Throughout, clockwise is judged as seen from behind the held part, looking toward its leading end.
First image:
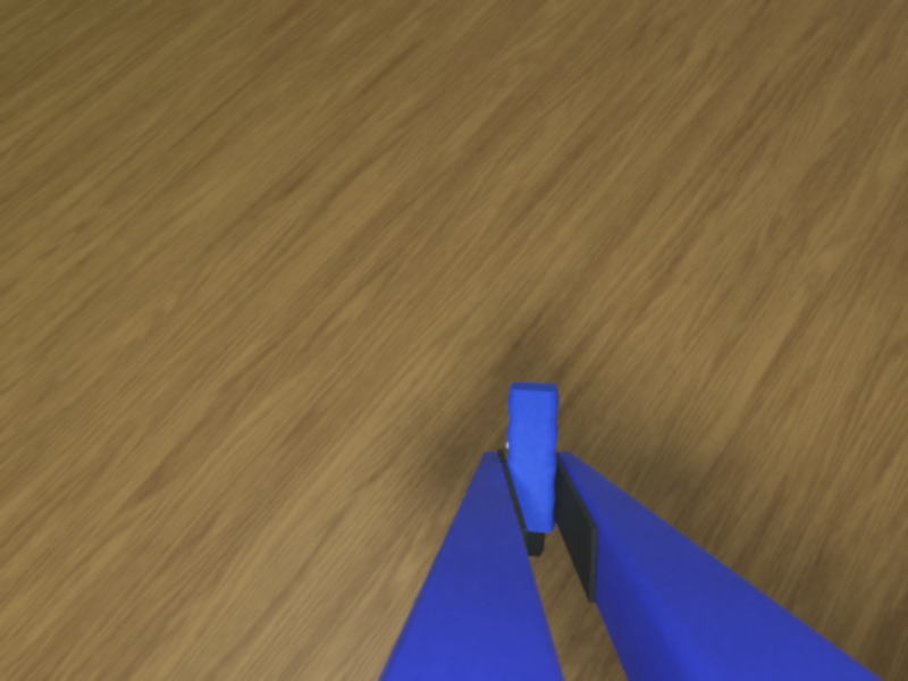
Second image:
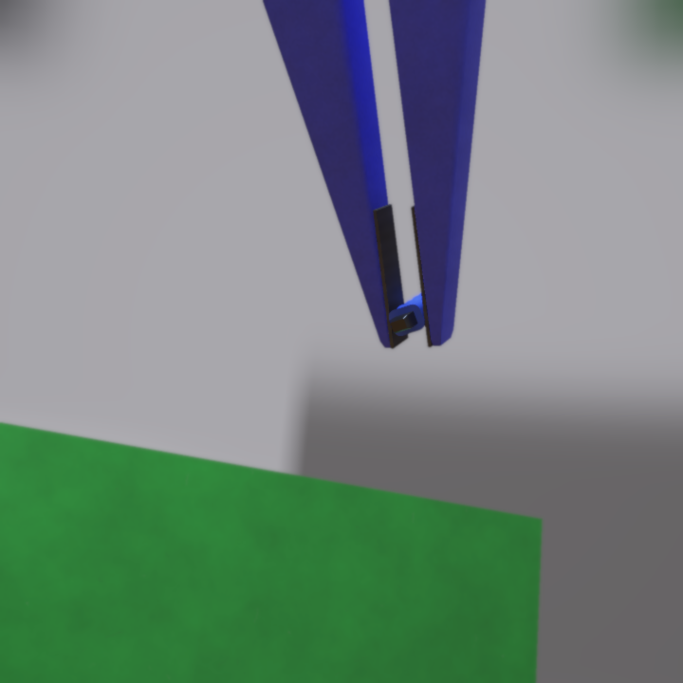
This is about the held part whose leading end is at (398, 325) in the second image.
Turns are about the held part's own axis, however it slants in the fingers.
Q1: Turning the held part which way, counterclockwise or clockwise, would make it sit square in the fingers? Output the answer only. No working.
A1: Counterclockwise
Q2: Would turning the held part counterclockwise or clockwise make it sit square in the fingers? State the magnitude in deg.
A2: 14° counterclockwise
